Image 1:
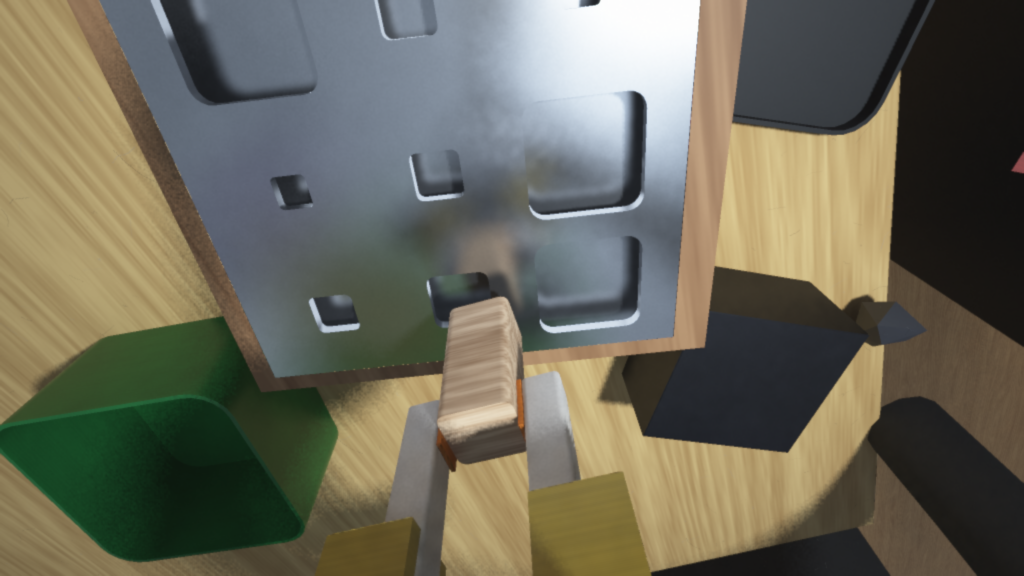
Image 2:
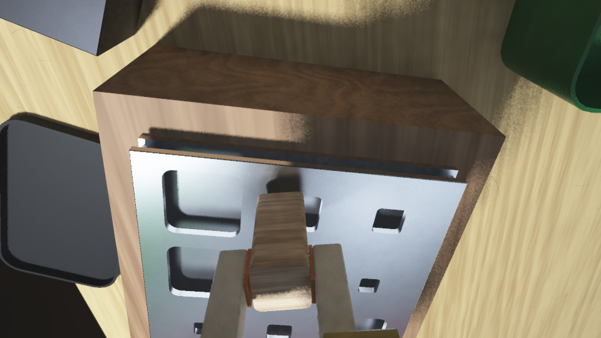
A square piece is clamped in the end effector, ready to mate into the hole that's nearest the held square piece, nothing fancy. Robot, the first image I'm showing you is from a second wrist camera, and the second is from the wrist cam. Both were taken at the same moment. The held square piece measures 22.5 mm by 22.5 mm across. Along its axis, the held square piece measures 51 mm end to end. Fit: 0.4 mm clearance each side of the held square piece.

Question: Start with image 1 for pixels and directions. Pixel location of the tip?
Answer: (486, 325)

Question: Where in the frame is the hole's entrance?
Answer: (461, 300)

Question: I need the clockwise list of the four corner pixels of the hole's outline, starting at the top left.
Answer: (425, 277), (487, 271), (494, 322), (436, 328)

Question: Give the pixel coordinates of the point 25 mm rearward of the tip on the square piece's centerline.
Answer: (485, 372)

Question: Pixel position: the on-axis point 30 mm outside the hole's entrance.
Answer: (455, 348)

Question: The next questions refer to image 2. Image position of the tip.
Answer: (282, 211)

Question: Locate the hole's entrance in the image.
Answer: (298, 213)

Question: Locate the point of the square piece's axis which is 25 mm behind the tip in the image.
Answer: (281, 244)

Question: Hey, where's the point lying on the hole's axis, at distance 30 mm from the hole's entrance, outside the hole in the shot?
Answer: (299, 253)

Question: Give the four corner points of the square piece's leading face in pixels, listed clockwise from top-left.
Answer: (256, 194), (303, 191), (305, 228), (261, 231)

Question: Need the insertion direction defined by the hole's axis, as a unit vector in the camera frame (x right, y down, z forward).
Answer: [-0.03, -0.51, 0.86]

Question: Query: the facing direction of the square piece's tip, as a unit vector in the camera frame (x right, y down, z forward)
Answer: [-0.04, -0.47, 0.88]

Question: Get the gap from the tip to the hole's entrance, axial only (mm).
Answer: 8.8

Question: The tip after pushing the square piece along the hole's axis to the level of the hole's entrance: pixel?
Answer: (282, 201)

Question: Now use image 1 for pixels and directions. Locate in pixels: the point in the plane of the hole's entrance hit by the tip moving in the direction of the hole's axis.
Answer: (486, 313)

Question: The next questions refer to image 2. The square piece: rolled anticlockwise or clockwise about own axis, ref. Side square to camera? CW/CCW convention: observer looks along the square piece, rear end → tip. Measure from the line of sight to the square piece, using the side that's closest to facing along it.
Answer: anticlockwise

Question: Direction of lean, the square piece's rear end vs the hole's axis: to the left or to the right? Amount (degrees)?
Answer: 0°

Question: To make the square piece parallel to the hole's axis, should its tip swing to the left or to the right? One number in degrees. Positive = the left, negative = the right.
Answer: 0

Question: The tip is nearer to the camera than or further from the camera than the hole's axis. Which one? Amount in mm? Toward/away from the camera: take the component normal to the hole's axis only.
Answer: 7.9 mm nearer

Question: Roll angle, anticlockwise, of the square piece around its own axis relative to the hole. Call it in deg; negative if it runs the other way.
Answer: 11

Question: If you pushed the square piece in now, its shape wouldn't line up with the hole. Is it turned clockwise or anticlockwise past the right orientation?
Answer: It's turned anticlockwise past it.

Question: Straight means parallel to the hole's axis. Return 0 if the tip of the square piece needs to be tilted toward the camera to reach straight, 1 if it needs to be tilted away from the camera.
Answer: 0

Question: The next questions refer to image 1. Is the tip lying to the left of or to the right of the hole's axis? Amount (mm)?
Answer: 10.3 mm right

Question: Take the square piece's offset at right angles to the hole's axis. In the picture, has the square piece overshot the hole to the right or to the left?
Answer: It has overshot to the right.
